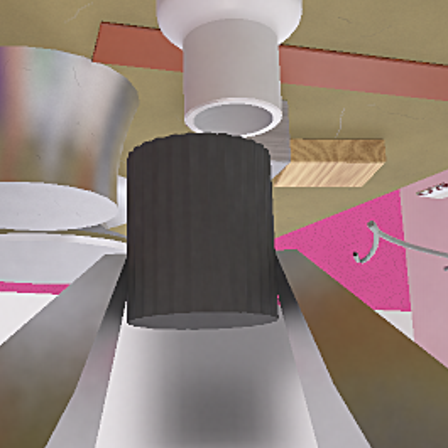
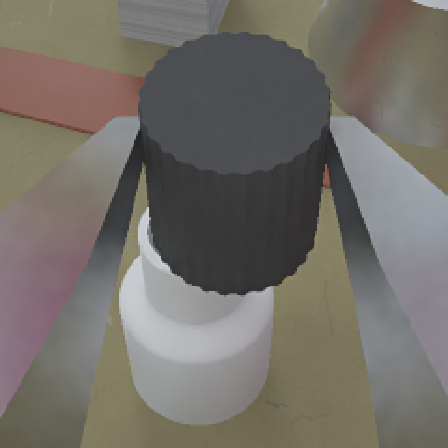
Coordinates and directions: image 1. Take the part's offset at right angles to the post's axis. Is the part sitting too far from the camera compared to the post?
No
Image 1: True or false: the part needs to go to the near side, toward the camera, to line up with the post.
False
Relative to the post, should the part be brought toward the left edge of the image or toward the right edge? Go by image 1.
It should be brought toward the right edge.
